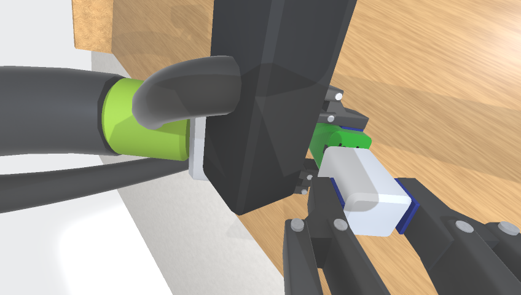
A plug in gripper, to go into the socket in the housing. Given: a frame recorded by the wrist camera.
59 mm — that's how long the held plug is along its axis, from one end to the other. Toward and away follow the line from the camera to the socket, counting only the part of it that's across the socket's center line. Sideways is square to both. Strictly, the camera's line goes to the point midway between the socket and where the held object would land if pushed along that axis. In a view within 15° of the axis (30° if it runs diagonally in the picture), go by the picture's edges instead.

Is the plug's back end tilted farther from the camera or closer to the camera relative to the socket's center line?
farther
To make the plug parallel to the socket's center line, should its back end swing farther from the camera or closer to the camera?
closer
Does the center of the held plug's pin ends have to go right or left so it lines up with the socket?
right
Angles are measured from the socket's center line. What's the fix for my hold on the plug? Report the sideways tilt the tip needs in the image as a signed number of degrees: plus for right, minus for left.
-4°
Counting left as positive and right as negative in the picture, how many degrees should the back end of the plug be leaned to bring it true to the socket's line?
-4°
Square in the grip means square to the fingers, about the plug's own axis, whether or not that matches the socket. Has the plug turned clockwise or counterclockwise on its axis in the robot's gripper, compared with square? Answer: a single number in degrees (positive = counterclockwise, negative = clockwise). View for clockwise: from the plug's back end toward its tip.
-5
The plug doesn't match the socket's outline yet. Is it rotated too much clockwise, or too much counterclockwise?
It's rotated too much counterclockwise.
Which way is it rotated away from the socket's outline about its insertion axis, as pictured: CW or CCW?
CCW
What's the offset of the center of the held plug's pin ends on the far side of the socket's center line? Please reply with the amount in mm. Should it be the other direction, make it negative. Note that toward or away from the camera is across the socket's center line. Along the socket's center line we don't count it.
-8.5
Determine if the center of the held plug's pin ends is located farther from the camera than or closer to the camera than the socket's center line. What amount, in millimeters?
closer, 8.5 mm
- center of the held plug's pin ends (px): (333, 148)
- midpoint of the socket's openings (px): (347, 149)
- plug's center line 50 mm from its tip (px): (364, 203)
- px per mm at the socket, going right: 1.5
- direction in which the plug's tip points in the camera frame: [0.03, -0.52, 0.86]
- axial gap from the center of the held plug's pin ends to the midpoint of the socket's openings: 2.7 mm
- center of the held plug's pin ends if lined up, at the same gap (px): (349, 150)
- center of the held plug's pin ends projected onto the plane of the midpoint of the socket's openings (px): (332, 147)
